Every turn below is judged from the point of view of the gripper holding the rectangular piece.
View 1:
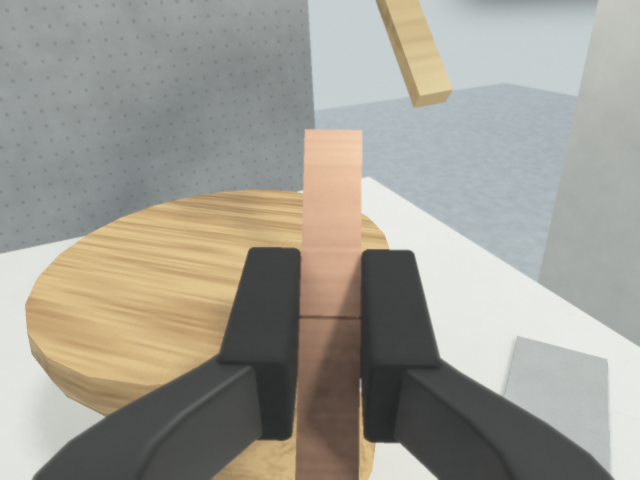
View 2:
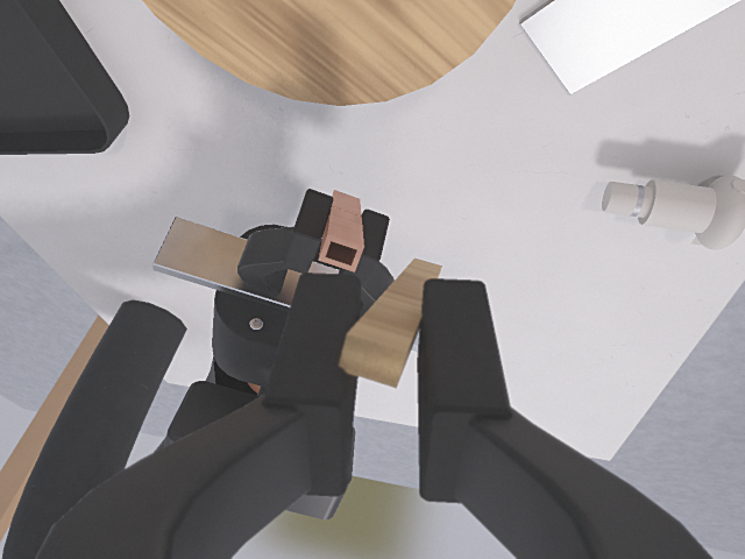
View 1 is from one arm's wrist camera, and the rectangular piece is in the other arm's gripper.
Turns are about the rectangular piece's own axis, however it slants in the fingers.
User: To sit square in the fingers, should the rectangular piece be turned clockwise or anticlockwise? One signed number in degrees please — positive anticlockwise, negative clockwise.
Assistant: 12

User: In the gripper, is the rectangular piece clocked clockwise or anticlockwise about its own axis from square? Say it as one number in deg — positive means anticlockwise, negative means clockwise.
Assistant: -12
